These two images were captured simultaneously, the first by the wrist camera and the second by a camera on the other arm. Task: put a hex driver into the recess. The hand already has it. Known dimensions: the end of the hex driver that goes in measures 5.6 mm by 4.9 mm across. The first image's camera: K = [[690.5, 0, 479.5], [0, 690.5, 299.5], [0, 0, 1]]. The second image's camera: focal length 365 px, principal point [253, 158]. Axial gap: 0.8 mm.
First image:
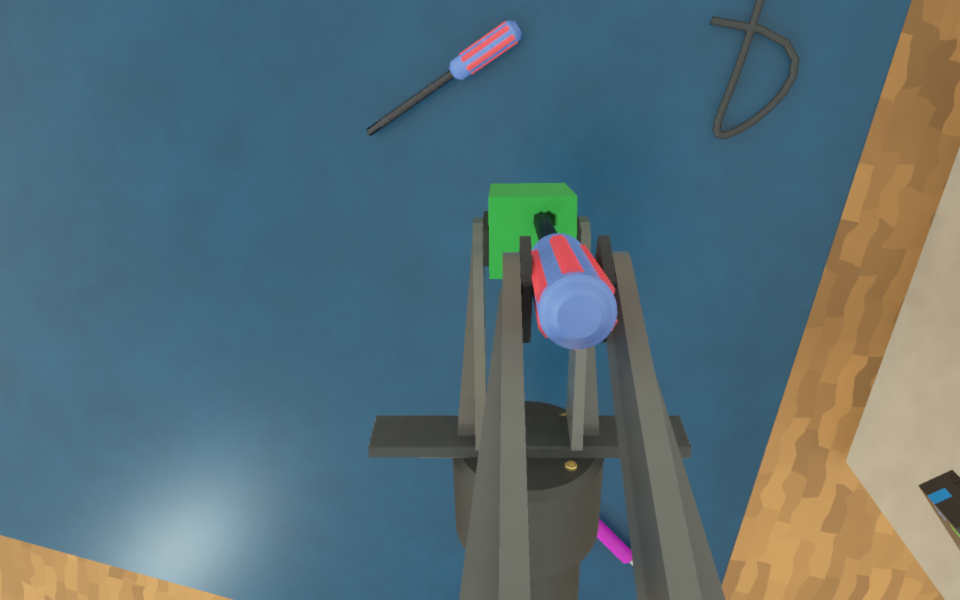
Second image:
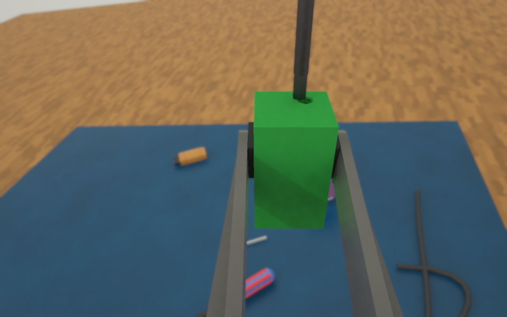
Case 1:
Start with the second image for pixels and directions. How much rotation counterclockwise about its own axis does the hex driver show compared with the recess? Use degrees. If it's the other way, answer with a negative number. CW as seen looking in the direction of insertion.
-2

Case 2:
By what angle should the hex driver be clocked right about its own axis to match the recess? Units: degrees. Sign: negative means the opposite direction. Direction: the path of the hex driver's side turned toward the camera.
2

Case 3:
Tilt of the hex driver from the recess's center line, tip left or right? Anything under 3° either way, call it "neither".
neither

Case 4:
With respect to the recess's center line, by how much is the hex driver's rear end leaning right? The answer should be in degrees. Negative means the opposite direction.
0
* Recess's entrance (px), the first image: [548, 220]
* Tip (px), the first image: [541, 219]
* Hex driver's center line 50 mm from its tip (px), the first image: [551, 245]
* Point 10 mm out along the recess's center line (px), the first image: [550, 224]
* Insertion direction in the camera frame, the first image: [0.03, -0.25, 0.97]
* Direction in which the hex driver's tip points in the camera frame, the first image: [0.03, -0.25, 0.97]
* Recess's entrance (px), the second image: [305, 100]
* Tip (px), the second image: [299, 97]
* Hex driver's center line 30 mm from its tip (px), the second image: [304, 17]
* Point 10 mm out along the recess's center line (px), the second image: [307, 75]
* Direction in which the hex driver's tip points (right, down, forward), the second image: [0.01, 0.81, 0.59]
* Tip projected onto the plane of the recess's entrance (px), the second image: [298, 99]
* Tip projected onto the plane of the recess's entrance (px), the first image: [540, 219]

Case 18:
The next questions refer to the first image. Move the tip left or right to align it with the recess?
Right
